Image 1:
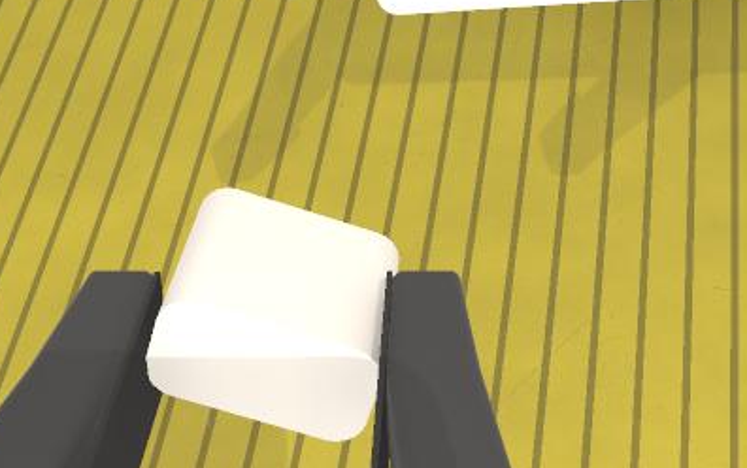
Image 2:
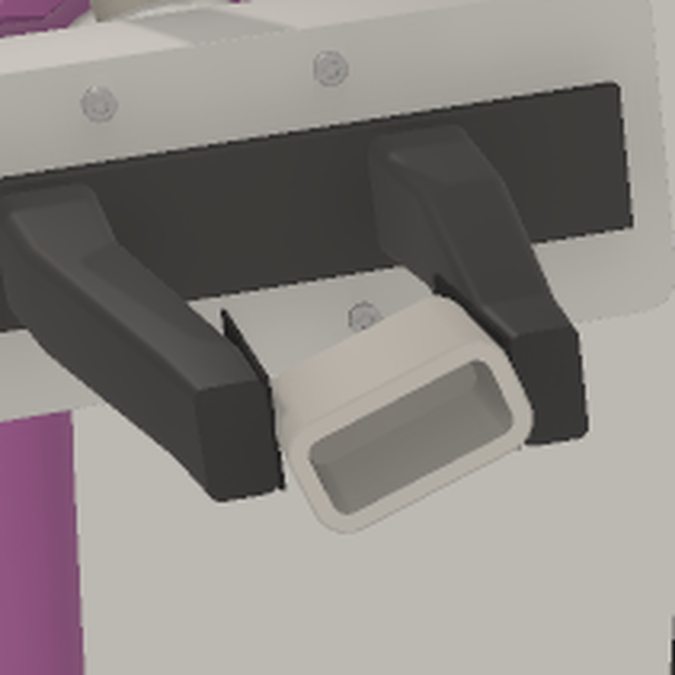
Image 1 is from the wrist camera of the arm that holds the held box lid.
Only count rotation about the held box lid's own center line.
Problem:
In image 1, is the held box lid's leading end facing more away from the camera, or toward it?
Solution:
away

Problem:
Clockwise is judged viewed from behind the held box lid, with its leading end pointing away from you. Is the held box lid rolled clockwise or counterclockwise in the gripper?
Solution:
clockwise

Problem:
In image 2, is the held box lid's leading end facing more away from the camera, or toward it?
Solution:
toward
